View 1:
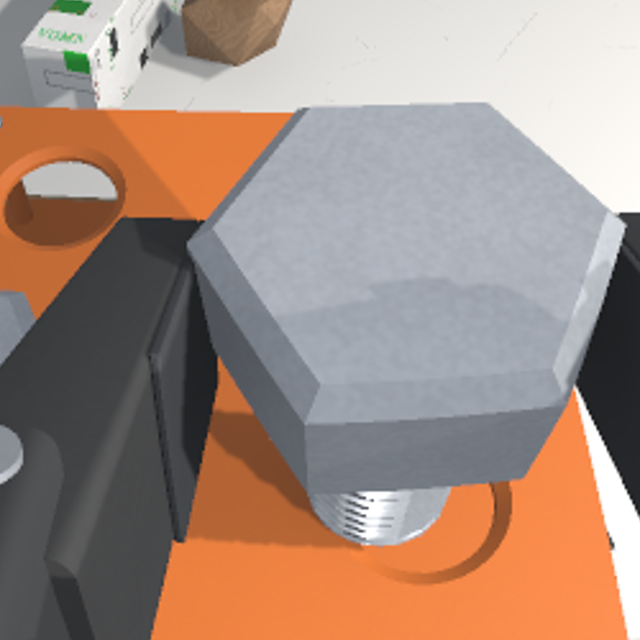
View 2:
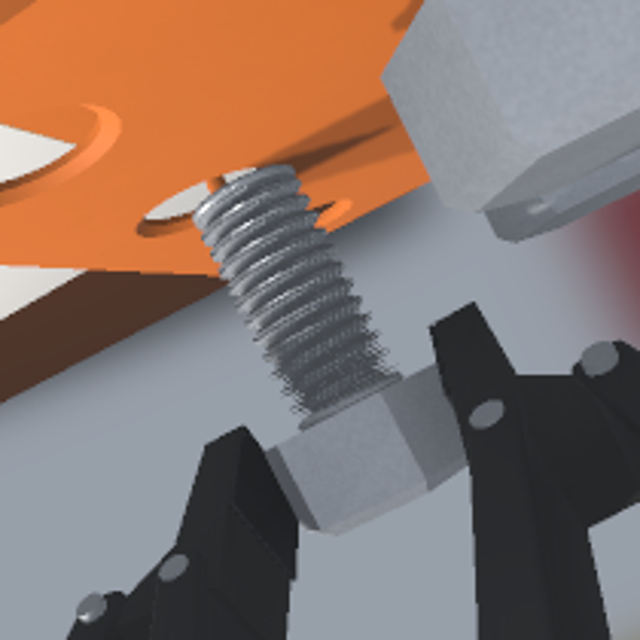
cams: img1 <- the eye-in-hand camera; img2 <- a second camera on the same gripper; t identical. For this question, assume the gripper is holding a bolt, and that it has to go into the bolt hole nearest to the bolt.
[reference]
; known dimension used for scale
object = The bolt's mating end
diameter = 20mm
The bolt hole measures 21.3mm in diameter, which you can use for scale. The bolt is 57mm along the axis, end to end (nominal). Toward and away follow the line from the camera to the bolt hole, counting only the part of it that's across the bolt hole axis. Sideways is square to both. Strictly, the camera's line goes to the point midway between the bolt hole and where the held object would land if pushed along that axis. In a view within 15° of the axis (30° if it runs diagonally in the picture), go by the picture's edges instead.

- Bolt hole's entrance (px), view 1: (422, 498)
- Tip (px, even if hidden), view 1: (377, 482)
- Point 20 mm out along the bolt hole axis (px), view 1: (449, 443)
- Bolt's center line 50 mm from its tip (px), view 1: (409, 276)
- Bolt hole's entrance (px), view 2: (205, 203)
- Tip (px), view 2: (242, 192)
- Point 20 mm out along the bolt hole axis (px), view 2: (252, 311)
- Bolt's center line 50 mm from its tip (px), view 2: (379, 457)
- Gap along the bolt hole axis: 0.06 cm
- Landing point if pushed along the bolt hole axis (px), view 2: (240, 188)
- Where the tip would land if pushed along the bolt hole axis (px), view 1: (376, 483)
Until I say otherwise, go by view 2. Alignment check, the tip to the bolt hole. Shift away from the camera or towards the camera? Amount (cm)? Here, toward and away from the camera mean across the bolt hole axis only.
Towards, 0.06 cm
